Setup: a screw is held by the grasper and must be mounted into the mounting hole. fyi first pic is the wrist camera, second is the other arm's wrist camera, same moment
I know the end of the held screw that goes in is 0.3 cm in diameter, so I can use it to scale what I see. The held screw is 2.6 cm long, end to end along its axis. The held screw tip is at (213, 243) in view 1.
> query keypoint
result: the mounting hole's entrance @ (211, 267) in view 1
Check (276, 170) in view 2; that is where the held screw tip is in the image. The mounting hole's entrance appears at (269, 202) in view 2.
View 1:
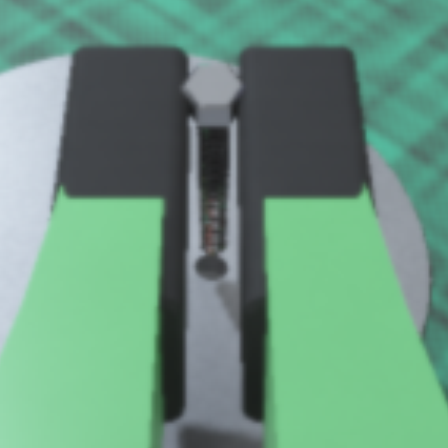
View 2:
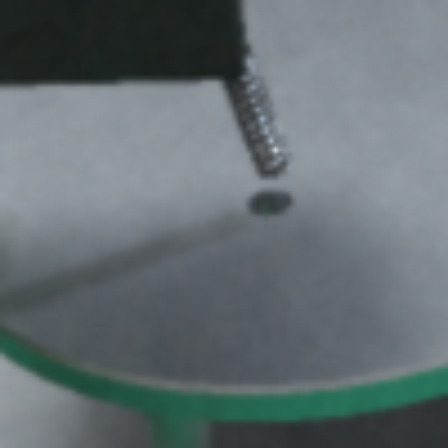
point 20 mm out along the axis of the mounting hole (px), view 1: (233, 122)
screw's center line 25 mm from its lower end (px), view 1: (213, 90)
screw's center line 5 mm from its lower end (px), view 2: (250, 104)
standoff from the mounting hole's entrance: 2 mm
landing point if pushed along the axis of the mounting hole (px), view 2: (282, 201)
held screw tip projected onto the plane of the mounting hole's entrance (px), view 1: (210, 260)
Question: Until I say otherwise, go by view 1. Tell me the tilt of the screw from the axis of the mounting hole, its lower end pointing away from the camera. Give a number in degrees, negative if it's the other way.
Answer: 11.1
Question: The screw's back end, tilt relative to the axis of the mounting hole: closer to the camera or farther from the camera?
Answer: closer
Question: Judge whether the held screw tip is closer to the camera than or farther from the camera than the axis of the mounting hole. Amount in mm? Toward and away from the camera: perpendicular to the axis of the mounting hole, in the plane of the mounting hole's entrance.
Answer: farther, 1 mm
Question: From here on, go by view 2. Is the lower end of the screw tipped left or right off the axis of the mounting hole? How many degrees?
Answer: right, 9.9 degrees
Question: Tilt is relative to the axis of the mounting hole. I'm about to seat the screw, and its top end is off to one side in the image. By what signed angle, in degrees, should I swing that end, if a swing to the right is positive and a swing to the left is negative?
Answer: 9.9°
